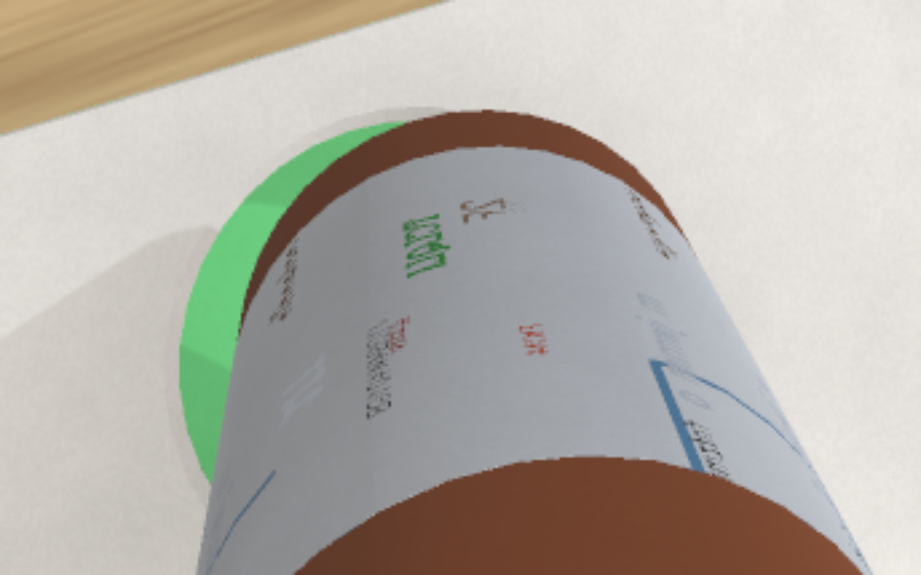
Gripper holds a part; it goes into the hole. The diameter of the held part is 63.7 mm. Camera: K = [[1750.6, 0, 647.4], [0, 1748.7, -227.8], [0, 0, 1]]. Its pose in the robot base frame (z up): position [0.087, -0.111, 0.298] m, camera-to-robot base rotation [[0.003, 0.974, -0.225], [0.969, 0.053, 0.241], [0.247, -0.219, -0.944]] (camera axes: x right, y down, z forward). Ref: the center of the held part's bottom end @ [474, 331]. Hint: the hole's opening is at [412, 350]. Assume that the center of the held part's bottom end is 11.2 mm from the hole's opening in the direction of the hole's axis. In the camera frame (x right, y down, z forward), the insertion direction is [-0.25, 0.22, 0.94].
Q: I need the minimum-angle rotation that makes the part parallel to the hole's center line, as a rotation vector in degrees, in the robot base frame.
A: [-4, -17, 0]

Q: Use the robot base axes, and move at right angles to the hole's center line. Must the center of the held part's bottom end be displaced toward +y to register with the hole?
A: no

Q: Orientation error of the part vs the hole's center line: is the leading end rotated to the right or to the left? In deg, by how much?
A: 4° right

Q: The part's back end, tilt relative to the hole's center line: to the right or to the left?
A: left

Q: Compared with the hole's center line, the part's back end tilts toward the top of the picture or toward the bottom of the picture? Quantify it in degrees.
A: 17° down

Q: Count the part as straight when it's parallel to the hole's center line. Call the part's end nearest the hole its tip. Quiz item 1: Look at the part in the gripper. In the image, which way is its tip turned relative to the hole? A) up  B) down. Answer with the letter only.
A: A

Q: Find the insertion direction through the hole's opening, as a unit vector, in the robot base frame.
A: [0.00, 0.00, -1.00]

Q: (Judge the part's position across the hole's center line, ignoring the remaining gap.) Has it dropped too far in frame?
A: No

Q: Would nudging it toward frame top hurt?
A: Yes

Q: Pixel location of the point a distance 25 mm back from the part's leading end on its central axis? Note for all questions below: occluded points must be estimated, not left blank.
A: [487, 409]

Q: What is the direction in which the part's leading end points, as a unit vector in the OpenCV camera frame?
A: [-0.16, -0.07, 0.98]

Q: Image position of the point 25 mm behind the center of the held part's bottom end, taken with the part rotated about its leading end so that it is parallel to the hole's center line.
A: [505, 348]

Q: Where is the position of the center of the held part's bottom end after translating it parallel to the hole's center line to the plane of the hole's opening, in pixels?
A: [462, 325]
